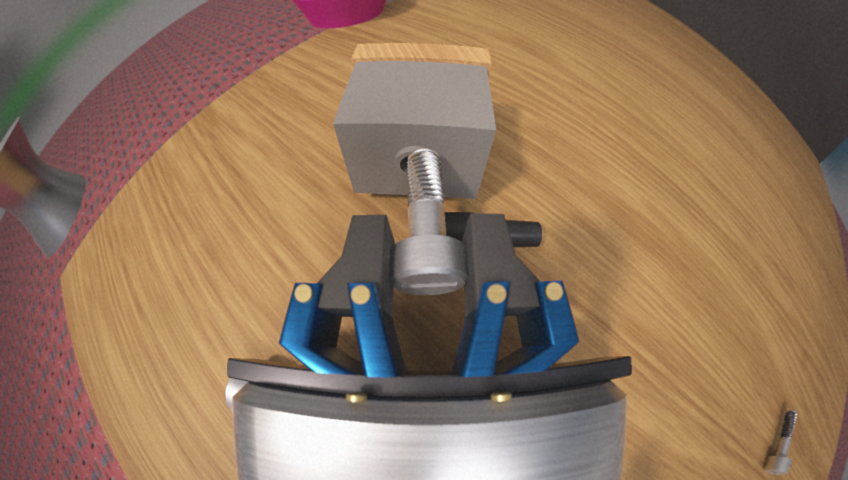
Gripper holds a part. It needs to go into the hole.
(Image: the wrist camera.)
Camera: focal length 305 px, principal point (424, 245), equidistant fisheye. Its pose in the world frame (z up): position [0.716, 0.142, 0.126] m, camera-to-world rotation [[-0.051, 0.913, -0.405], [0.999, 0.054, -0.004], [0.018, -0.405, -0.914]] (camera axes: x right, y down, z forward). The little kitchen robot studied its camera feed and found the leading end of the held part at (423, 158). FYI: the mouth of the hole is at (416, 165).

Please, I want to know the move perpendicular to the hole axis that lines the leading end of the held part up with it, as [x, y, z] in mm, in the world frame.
[0.0, -2.7, -5.0]
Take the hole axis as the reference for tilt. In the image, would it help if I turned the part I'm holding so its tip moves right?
Yes
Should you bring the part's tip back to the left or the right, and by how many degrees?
The right, 5°
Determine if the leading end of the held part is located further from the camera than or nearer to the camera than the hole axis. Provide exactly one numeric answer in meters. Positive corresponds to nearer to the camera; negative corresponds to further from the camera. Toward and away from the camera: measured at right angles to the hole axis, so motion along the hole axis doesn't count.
0.0051
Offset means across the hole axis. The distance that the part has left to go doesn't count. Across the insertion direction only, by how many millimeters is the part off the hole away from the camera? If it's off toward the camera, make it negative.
-5.1 mm
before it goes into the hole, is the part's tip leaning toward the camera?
no
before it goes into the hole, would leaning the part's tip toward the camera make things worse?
no
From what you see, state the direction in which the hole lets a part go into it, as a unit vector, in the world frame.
[-1.00, 0.00, 0.00]
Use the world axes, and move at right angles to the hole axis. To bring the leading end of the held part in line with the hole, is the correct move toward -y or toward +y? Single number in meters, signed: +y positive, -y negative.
-0.0027
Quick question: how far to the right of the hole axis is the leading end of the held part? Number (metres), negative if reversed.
0.0025
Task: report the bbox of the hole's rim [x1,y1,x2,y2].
[399, 154, 433, 175]
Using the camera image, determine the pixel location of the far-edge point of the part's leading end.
(423, 168)
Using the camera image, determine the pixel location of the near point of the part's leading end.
(424, 147)
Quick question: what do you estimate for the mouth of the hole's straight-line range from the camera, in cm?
11.6 cm
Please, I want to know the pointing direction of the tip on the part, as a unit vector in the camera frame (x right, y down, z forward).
[-0.03, -0.90, 0.43]
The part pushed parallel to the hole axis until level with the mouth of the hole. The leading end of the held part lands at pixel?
(424, 157)
